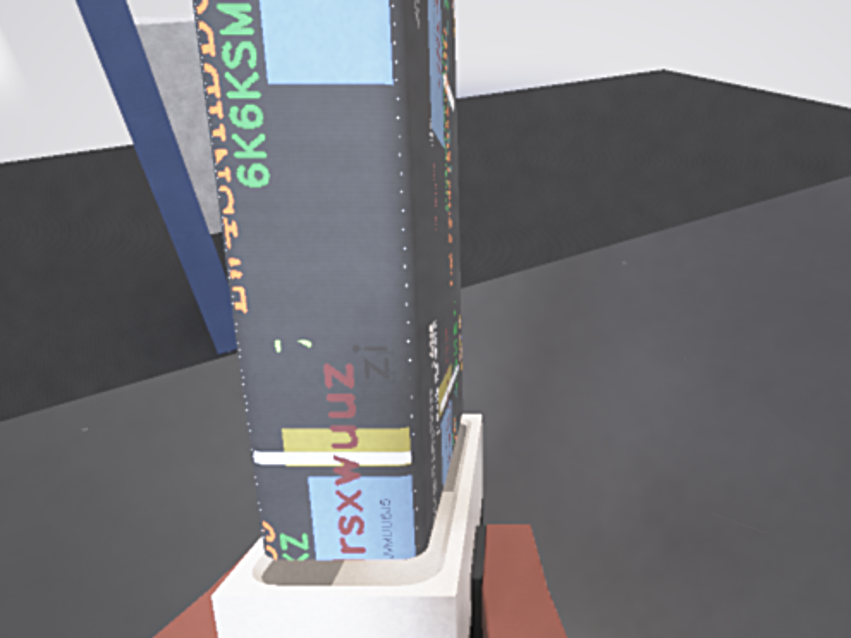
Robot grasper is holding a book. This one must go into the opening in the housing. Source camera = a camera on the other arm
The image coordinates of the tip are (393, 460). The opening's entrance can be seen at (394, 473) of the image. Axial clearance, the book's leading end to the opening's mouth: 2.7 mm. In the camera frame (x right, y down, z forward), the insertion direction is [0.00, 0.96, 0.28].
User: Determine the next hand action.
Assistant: It's lined up and straight, so slide it straight in.
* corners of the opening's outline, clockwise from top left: (375, 418), (468, 418), (432, 581), (249, 581)
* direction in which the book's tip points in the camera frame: [0.00, 0.96, 0.28]
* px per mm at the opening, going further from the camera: 1.9
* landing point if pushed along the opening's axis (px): (393, 473)
